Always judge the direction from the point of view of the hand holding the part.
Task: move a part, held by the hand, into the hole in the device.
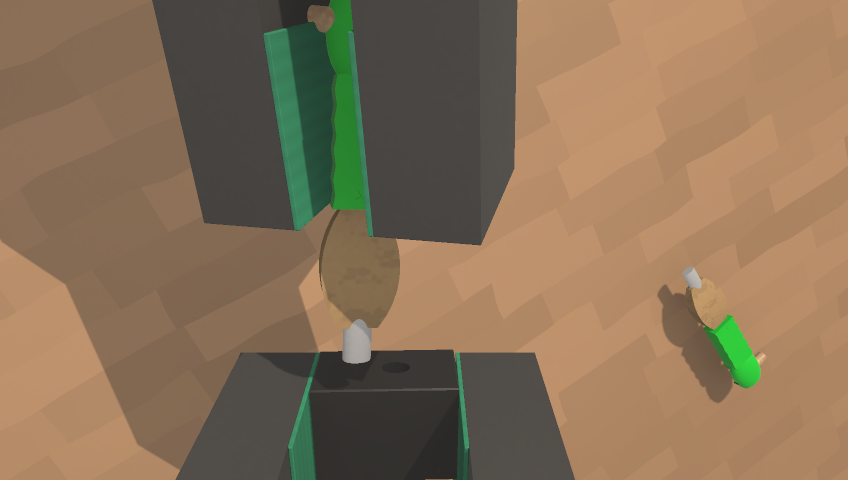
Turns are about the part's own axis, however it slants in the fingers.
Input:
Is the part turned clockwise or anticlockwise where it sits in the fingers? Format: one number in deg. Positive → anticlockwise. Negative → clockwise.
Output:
30
